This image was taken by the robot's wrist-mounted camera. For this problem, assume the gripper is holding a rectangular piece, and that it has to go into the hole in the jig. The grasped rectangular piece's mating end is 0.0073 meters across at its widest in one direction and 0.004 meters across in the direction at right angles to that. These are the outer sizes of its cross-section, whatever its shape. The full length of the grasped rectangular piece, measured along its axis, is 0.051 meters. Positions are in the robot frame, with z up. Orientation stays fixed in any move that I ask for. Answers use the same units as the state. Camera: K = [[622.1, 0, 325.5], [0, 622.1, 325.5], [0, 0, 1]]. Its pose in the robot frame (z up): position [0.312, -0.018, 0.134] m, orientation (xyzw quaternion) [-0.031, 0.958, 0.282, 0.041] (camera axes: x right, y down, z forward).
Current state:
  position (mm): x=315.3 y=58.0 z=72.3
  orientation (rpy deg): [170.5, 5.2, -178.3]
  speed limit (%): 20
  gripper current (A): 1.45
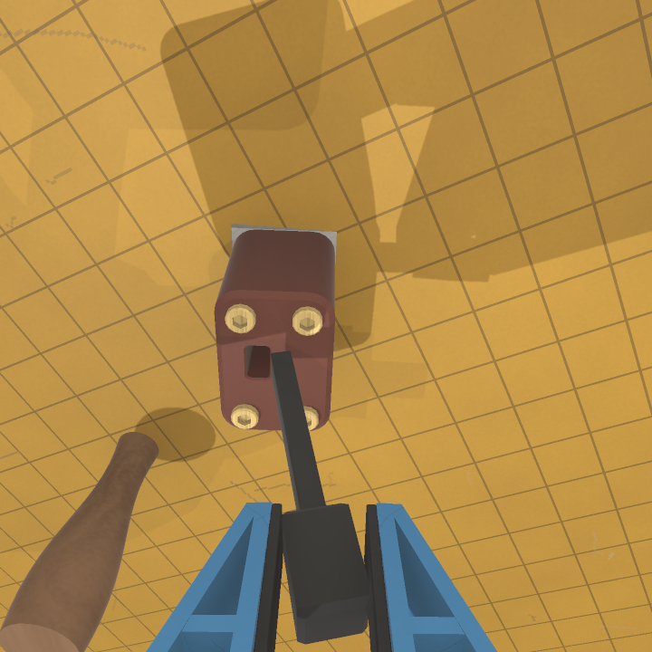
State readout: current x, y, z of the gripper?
x=315.3 y=58.0 z=72.3
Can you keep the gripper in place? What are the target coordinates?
x=315.3 y=58.0 z=72.3
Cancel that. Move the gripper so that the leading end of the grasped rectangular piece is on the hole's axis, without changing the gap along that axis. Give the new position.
x=320.5 y=62.2 z=72.8
